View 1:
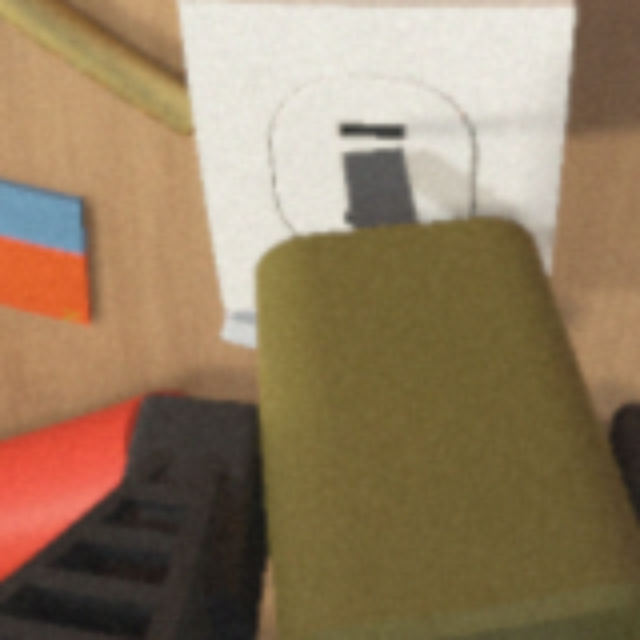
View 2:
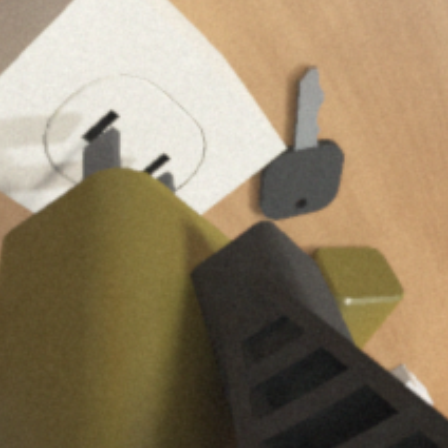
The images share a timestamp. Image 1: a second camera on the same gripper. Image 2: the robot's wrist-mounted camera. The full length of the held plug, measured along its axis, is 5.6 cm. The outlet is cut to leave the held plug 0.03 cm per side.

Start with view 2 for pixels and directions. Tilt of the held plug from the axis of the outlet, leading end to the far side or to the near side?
Near side
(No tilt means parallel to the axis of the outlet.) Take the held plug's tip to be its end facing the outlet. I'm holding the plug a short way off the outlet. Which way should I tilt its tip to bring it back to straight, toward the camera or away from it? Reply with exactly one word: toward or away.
away
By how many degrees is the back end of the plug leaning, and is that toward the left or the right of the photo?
9°, toward the left.
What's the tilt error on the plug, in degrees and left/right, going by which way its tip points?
9° right
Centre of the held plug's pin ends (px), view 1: [373, 196]
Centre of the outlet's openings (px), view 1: [373, 175]
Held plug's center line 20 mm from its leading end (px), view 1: [399, 339]
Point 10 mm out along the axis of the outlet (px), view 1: [368, 239]
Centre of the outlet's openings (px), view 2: [127, 148]
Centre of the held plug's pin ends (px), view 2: [129, 159]
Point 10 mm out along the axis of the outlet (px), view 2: [139, 187]
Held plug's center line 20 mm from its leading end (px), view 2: [133, 262]
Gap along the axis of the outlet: 3.2 mm
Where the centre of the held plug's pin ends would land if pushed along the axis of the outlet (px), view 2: [125, 148]
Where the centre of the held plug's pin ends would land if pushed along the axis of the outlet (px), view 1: [375, 176]
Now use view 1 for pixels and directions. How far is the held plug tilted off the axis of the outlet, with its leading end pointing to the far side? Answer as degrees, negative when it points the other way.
-1
